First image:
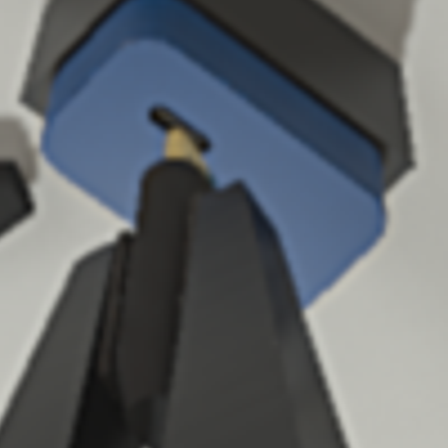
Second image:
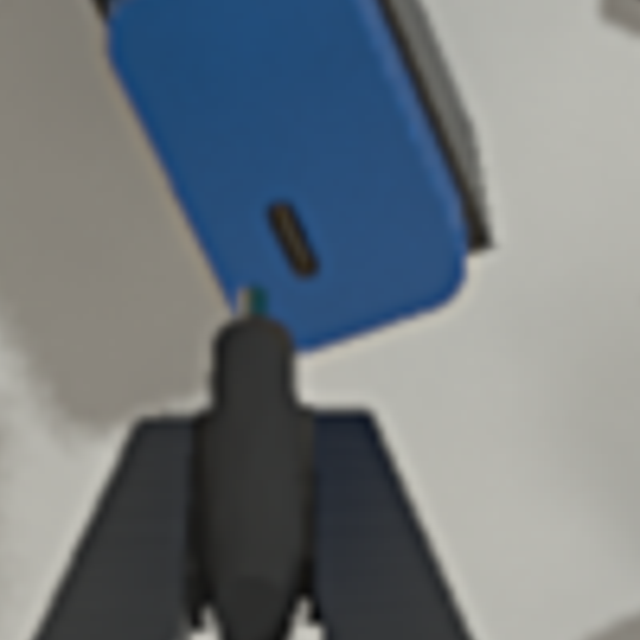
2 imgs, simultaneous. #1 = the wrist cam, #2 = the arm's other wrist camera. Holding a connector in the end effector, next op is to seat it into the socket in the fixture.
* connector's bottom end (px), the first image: [191, 160]
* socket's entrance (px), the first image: [179, 130]
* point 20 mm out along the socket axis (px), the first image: [168, 243]
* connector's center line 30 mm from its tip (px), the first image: [174, 360]
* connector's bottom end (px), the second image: [255, 325]
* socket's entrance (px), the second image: [292, 240]
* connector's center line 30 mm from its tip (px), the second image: [253, 546]
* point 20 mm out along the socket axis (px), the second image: [294, 366]
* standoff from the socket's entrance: 1.06 cm
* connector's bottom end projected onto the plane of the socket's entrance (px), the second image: [256, 261]
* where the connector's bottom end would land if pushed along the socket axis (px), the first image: [196, 104]
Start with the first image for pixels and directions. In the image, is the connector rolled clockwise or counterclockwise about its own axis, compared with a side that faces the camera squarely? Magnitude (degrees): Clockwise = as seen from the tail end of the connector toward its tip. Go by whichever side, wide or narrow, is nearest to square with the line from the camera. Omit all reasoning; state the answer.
counterclockwise, 35 degrees
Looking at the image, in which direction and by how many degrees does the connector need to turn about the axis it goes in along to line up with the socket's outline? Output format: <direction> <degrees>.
counterclockwise 19
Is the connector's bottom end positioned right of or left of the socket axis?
right
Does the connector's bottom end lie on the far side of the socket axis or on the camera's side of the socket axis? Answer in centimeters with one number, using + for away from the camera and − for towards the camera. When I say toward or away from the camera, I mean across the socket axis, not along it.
-0.35
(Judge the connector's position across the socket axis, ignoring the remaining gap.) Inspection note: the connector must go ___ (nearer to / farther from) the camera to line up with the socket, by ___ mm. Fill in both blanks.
Farther from, 3.5 mm
